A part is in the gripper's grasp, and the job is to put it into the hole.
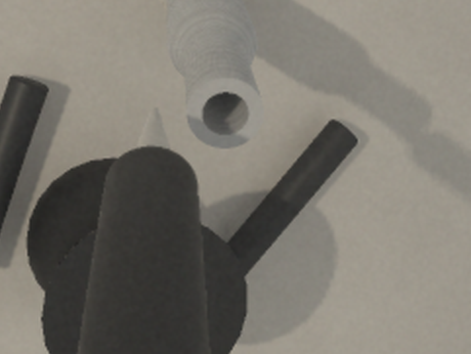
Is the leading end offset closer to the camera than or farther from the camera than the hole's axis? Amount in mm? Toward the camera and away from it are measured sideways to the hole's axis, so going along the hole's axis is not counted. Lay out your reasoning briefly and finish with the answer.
Leading end at (155, 111), hole at (225, 113)
Gap along the axis ≈ 3.5 mm
Pushed straight in, it lands at (155, 105)
Its miss has a component of 13.4 px closer to the camera
Scale that way ≈ 4.51 px/mm
Offset = 13.4 / 4.51 = 3.0 mm
Answer: closer, 3.0 mm
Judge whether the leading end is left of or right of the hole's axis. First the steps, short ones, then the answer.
Leading end at (155, 111), hole at (225, 113)
Gap along the axis ≈ 3.5 mm
Pushed straight in, it lands at (155, 105)
Its miss has a component of 69.4 px left
Scale that way ≈ 4.94 px/mm
Offset = 69.4 / 4.94 = 14.0 mm
Answer: left
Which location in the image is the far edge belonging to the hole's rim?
(226, 135)
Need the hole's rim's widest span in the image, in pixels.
47 px
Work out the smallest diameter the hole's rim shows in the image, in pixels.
42 px
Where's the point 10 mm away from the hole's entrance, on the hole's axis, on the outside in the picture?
(229, 133)
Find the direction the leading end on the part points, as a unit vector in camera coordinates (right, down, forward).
[0.00, -0.62, 0.78]
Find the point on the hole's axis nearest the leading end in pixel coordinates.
(226, 120)
